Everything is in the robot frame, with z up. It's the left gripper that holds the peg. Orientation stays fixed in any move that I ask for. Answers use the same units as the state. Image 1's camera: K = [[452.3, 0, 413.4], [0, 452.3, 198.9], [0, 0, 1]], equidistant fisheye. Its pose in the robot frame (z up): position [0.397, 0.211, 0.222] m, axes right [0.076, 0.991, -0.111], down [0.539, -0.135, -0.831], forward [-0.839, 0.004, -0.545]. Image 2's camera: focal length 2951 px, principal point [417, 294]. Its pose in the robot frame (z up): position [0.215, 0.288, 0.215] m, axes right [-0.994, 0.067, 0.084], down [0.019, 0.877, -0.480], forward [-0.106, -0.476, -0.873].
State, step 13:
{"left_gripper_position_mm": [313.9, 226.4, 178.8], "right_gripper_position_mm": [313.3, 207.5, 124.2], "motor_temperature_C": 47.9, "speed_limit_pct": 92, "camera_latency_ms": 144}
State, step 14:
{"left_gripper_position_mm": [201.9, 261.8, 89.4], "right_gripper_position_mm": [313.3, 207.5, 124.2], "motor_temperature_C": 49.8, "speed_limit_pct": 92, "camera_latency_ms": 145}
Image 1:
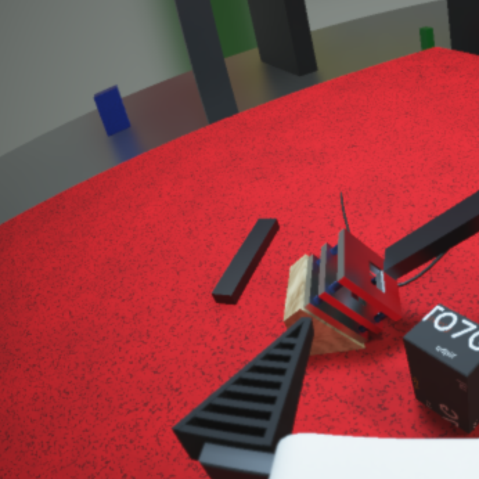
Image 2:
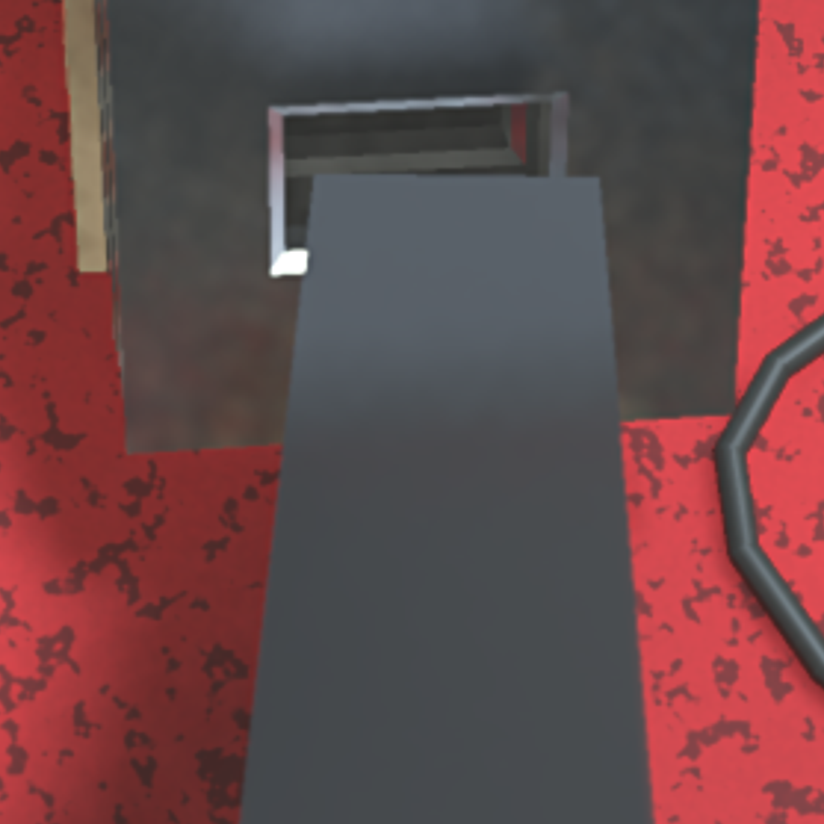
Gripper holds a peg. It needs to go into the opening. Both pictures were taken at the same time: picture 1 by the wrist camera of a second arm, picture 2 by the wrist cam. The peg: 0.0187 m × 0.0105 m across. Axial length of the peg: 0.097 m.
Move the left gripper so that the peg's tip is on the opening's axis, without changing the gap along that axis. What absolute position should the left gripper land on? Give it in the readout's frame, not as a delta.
[202.7, 262.2, 88.9]

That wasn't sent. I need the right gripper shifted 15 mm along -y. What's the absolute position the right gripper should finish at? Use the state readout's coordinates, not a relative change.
[313.3, 192.5, 124.2]
